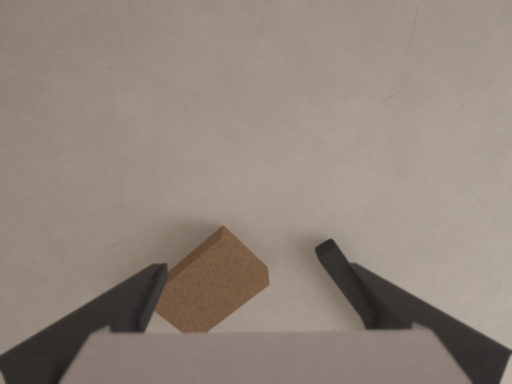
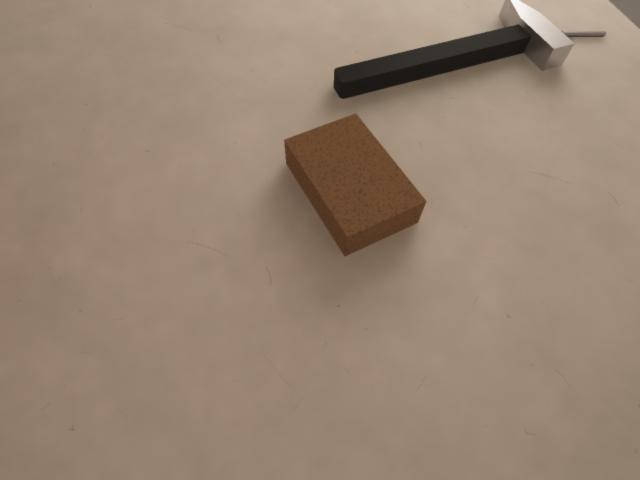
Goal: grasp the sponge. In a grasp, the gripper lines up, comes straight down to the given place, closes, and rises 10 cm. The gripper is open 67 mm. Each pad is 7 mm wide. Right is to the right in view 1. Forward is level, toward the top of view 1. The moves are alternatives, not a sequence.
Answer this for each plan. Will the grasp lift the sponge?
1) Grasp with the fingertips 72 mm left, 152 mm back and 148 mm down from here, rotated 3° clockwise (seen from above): No
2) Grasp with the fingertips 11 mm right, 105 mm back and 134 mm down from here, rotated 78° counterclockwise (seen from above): No
